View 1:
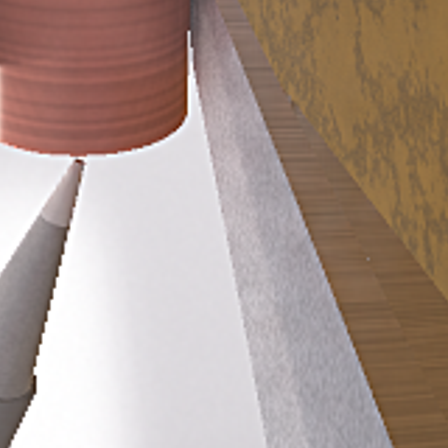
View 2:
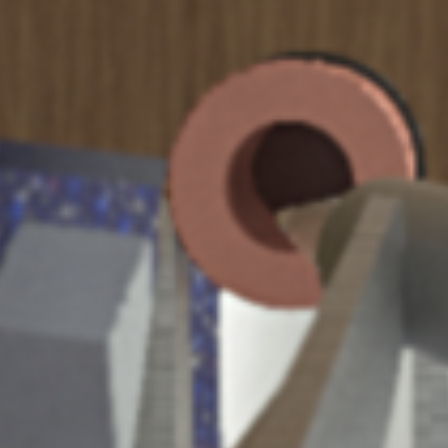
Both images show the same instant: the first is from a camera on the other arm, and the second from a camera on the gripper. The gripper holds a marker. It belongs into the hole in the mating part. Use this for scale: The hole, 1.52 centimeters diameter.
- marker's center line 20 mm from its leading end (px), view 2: (339, 237)
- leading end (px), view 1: (79, 161)
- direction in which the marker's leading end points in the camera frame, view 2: [-0.42, 0.00, 0.91]
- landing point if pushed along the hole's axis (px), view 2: (286, 214)
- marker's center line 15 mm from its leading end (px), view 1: (39, 255)

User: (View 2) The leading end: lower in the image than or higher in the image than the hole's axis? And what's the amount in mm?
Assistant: 3.2 mm lower

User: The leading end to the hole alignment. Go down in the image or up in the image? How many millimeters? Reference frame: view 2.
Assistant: 3.2 mm up
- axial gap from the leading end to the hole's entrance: 5.7 mm
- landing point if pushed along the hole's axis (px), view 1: (79, 121)
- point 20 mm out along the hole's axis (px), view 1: (76, 245)
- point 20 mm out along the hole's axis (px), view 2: (276, 198)

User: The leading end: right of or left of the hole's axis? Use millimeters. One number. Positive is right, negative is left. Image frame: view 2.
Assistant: -0.4
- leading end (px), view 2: (282, 218)
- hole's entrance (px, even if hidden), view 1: (77, 112)
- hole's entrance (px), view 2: (289, 186)

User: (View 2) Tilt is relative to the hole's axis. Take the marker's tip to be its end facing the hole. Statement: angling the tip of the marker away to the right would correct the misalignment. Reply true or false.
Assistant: true
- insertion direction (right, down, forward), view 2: [-0.06, 0.03, 1.00]

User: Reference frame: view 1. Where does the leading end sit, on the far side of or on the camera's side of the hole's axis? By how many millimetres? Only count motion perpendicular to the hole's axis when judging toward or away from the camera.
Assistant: 3.2 mm to the camera's side
